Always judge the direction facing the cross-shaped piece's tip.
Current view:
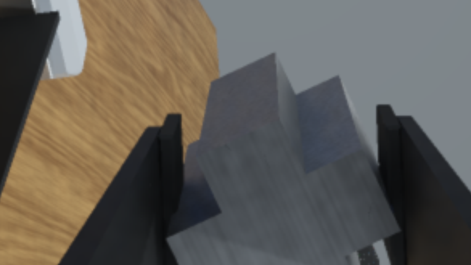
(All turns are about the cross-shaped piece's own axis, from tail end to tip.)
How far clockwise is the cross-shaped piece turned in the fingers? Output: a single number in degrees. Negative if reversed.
+23

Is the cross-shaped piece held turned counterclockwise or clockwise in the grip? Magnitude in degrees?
Clockwise, 23°
